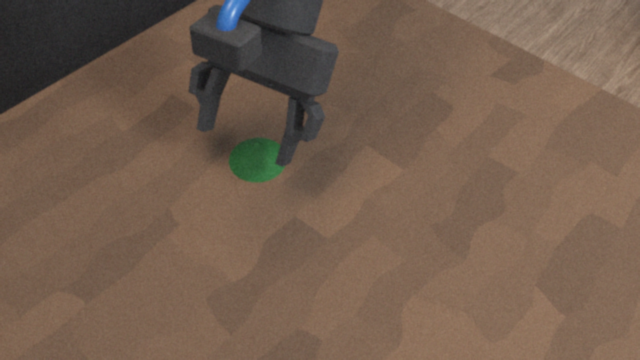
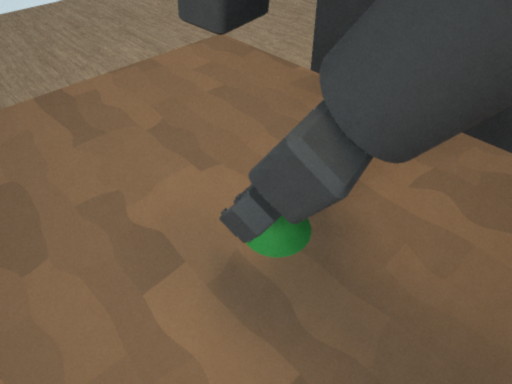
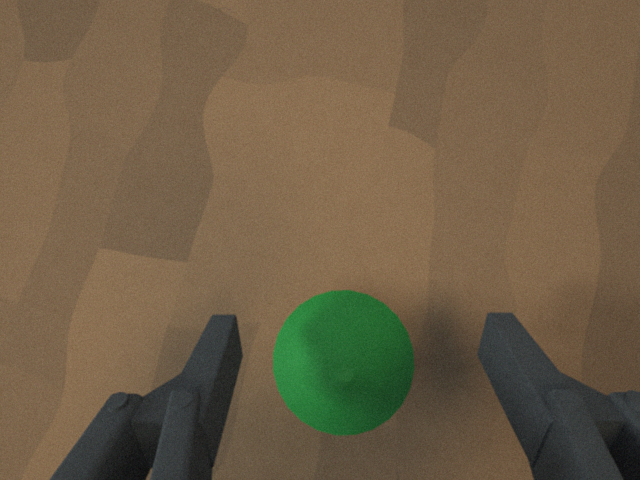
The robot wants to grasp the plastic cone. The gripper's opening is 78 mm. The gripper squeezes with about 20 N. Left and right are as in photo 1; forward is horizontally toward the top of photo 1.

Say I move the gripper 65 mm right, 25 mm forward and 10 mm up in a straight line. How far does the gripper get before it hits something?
All the way
